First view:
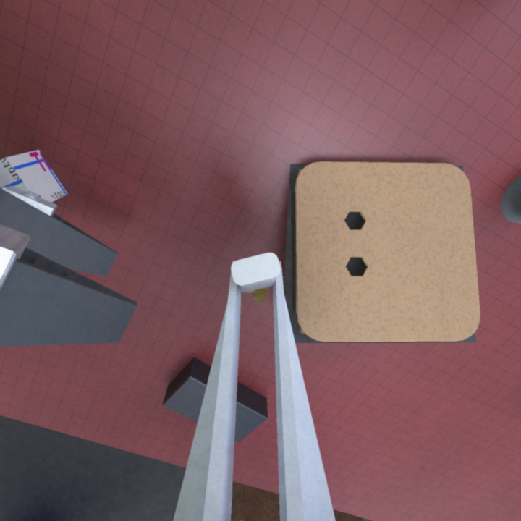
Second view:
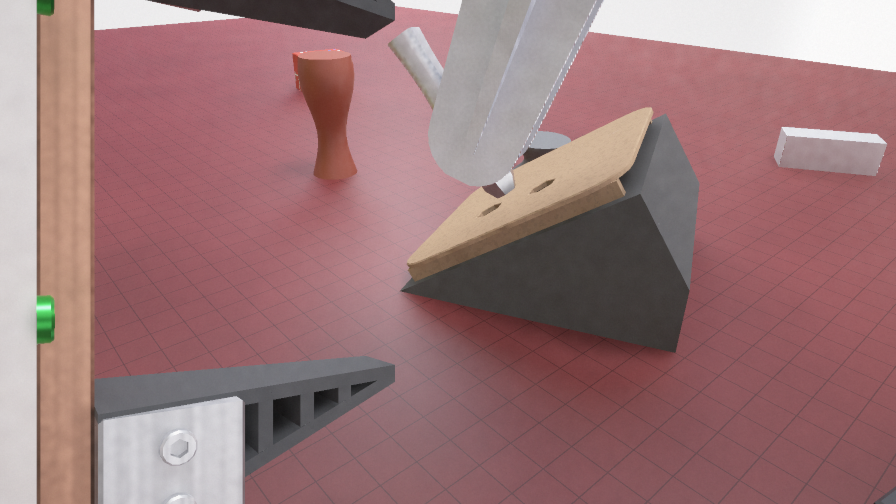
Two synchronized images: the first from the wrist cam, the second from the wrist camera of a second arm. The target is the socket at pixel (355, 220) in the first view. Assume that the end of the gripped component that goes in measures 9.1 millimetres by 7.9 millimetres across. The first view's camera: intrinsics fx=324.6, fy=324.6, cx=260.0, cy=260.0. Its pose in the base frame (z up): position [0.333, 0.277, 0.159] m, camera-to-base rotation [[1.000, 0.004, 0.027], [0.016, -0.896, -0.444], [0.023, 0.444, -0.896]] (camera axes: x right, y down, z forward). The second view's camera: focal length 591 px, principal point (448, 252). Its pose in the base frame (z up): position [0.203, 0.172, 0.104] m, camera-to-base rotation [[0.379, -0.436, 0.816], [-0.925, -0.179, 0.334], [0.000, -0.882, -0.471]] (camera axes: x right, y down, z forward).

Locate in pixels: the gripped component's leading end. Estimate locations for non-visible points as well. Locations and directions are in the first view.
(257, 285)
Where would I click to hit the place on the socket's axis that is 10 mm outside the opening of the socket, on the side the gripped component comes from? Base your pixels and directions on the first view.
(362, 214)
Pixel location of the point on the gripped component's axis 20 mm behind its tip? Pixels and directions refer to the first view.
(256, 279)
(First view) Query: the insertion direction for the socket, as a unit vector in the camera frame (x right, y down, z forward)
[-0.03, 0.12, 0.99]
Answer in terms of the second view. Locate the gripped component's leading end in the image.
(506, 192)
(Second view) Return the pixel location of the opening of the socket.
(489, 210)
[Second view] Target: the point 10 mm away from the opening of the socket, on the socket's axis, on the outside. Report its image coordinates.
(474, 185)
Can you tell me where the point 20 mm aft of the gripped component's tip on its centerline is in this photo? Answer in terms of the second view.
(461, 124)
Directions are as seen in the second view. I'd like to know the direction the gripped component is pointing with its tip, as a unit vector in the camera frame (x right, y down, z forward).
[0.56, 0.80, 0.20]
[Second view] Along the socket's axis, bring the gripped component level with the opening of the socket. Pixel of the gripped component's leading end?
(529, 232)
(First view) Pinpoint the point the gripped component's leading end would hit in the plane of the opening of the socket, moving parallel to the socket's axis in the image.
(256, 287)
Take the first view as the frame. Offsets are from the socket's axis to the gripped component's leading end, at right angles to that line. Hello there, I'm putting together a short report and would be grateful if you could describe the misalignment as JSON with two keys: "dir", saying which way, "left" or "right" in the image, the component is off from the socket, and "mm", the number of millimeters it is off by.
{"dir": "left", "mm": 44.3}
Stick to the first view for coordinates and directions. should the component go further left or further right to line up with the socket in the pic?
further right
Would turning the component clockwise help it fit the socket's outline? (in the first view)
Yes.
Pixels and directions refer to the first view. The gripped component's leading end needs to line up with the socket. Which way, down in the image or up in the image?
Up
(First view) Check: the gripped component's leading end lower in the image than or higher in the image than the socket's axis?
Lower
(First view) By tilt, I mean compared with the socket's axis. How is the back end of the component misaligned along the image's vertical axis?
Tilted up
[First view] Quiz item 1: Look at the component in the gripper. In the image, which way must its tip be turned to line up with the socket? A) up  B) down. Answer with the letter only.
A
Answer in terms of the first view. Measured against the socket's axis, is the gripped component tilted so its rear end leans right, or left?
Left
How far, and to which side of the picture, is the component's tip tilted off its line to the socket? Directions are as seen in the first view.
2° to the right
